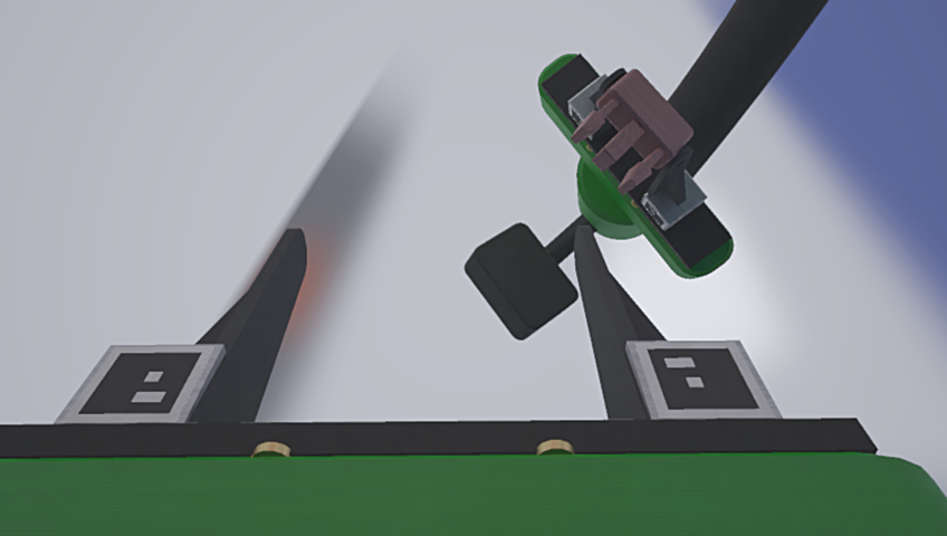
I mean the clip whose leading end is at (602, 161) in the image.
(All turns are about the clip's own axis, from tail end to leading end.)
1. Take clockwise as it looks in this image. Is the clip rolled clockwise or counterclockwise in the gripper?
Clockwise

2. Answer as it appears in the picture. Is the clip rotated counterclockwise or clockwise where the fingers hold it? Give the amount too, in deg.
5 deg clockwise

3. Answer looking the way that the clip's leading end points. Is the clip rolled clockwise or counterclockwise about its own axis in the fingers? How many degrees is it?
5 deg counterclockwise
